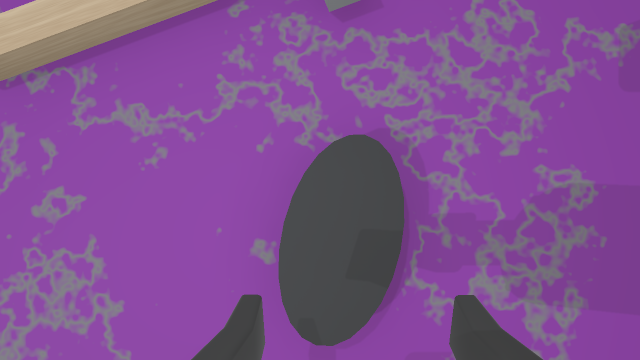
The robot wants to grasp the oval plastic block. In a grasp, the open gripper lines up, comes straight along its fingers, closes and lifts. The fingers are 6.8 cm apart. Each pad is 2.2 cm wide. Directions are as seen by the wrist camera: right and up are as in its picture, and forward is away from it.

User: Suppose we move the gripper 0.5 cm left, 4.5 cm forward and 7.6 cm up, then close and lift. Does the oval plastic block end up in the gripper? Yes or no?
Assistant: No
